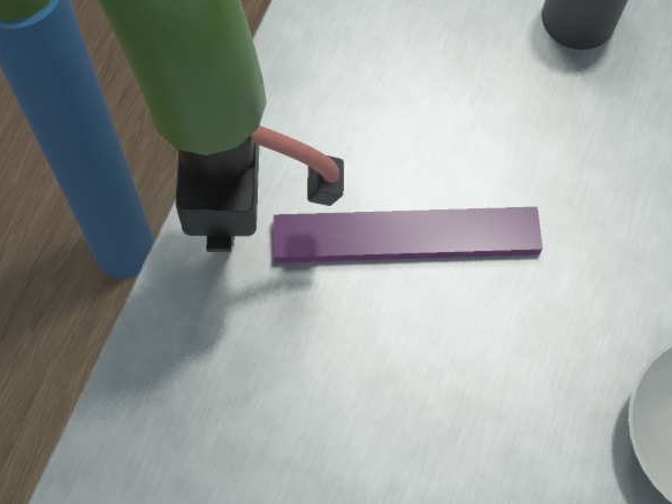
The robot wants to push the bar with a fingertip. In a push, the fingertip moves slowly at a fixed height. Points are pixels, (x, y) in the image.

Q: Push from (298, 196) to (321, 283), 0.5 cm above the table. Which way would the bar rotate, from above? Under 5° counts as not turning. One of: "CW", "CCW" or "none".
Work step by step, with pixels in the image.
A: In the image, it goes mostly down.
The center of mass is at (406, 234).
The push's line passes left of the center of mass.
Pushing down, left of the center of mass, turns it counterclockwise.
Answer: CCW
